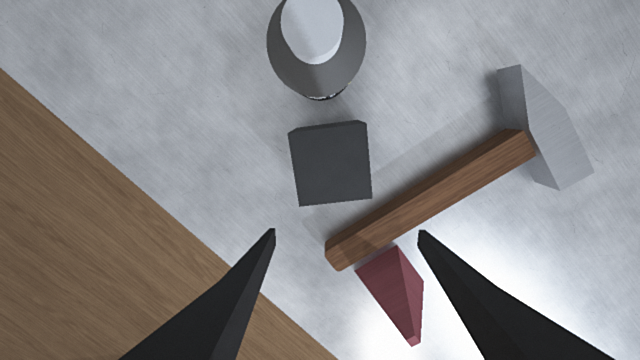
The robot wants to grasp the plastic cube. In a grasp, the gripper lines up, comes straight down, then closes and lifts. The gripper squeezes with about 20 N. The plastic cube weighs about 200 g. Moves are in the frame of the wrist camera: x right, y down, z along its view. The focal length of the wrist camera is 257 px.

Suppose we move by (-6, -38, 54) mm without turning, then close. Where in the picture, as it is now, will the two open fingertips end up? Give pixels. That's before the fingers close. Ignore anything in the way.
(280, 170) and (382, 170)

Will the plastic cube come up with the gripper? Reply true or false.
false

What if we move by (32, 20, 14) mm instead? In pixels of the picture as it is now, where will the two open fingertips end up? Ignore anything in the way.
(332, 264) and (462, 266)

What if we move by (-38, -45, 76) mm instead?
(246, 163) and (337, 163)

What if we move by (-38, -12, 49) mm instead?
(235, 204) and (340, 205)

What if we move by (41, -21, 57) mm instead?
(341, 192) and (442, 193)
